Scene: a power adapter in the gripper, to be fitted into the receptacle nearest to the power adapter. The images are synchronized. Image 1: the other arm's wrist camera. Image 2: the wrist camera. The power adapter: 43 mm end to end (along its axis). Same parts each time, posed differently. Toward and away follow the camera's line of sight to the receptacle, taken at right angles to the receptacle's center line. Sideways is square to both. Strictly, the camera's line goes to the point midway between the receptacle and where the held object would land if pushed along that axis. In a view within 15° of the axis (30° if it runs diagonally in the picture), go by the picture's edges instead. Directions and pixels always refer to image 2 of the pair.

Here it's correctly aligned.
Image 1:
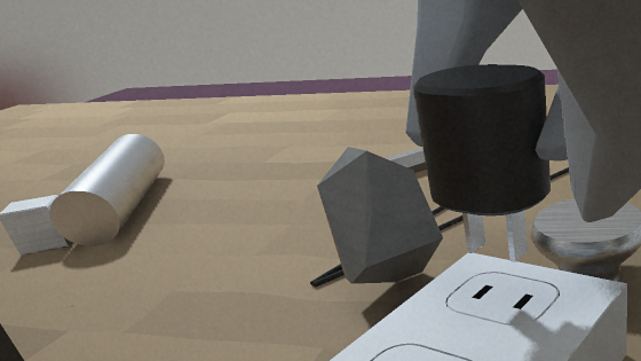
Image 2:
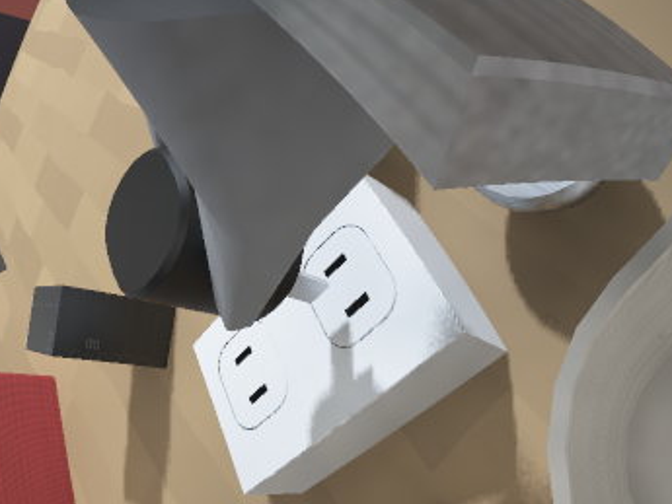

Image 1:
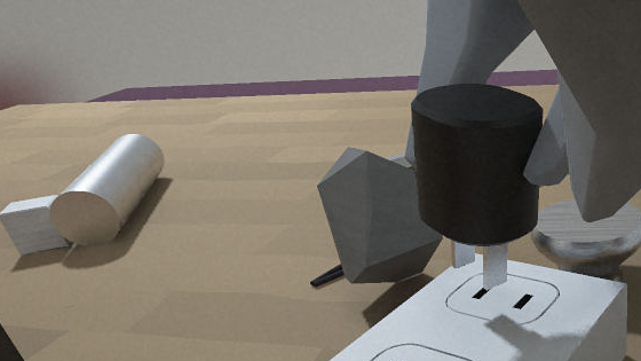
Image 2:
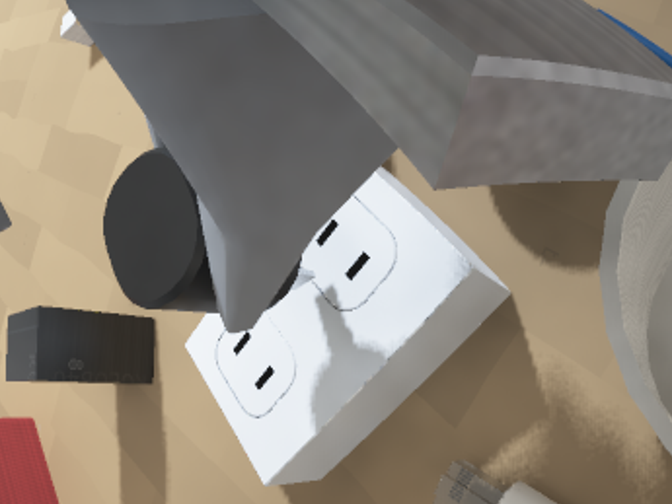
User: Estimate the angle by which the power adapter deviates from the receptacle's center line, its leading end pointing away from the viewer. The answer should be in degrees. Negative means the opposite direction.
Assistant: 6
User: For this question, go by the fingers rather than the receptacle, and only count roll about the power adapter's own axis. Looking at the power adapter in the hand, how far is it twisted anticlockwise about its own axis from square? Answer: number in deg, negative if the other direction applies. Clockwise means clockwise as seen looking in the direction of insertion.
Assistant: -10
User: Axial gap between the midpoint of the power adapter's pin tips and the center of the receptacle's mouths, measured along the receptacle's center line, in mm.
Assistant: 9.8 mm

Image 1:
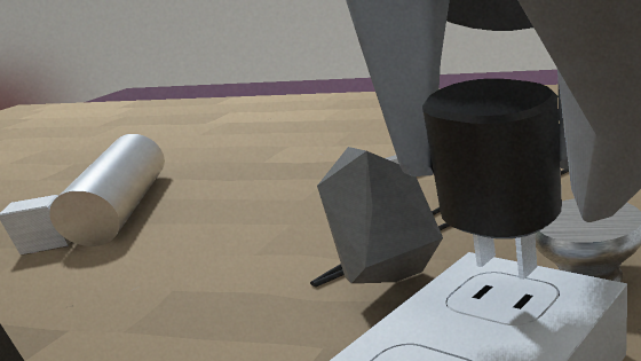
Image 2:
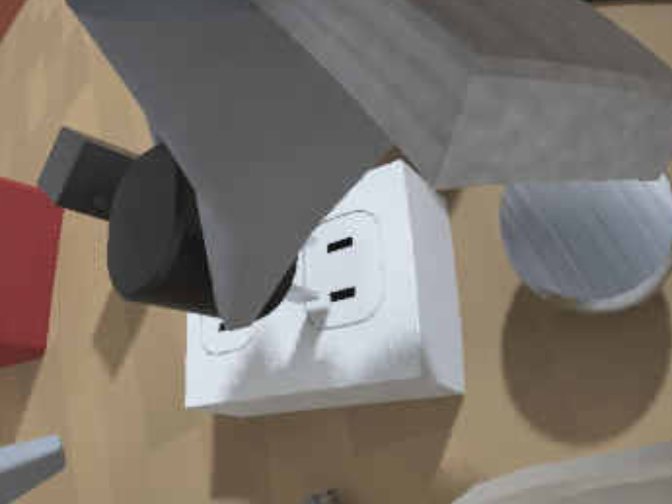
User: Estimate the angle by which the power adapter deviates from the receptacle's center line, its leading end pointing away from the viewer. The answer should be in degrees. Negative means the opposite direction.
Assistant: -2
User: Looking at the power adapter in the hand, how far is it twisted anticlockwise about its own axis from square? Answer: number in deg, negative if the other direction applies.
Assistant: -29
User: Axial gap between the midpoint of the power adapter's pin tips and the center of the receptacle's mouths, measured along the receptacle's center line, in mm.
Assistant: 10.3 mm

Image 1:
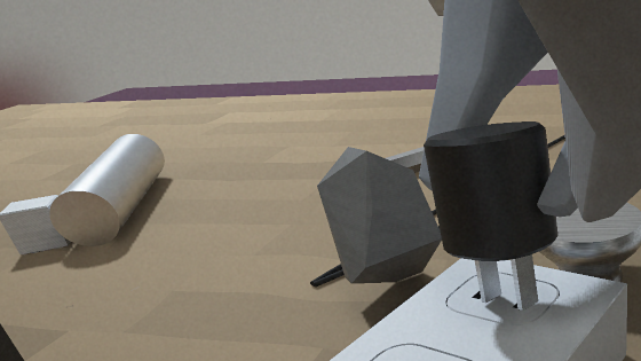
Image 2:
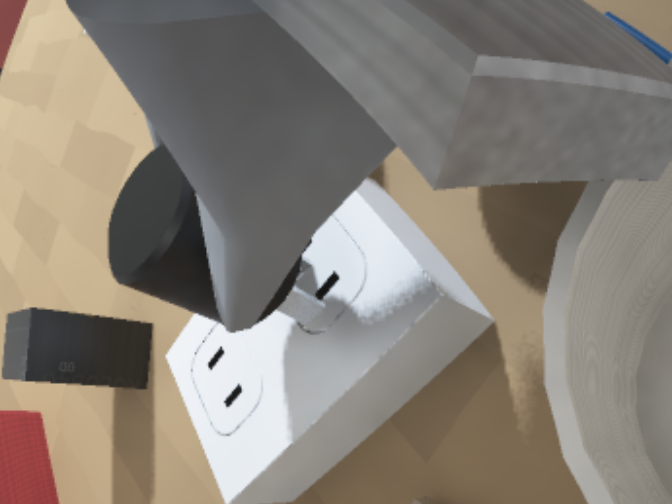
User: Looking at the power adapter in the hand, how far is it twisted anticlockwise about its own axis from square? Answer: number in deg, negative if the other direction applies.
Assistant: -5
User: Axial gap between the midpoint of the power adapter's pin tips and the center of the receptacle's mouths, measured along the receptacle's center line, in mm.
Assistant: 1.4 mm

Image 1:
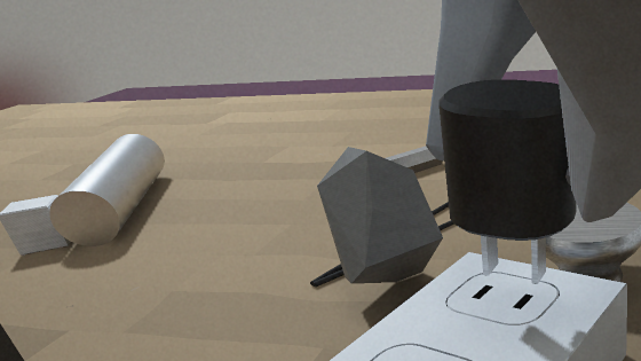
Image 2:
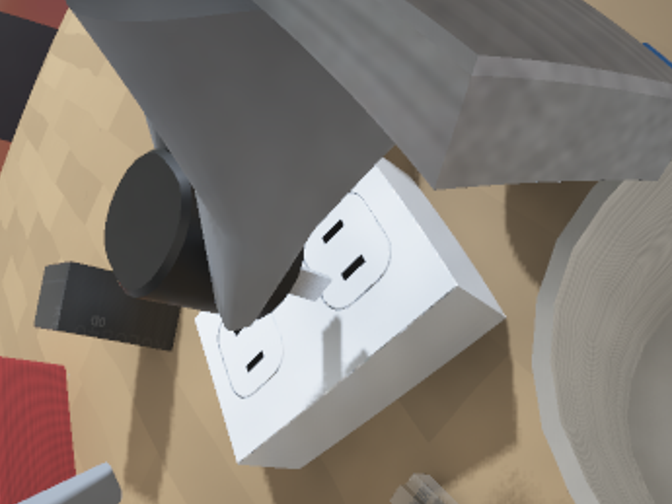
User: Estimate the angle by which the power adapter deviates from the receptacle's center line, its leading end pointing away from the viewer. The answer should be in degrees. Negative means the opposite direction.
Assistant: 3
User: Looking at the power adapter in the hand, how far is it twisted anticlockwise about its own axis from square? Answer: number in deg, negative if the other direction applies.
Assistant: 9
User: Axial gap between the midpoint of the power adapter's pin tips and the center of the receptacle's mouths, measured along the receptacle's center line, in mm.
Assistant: 10.9 mm
